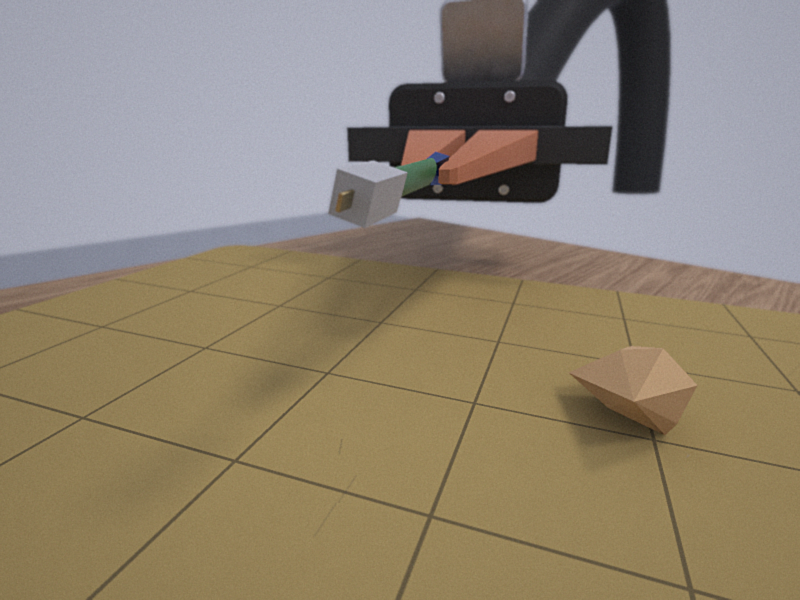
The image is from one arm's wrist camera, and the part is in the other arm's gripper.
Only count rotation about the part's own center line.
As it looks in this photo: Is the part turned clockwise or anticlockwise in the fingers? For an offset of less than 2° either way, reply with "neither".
Clockwise
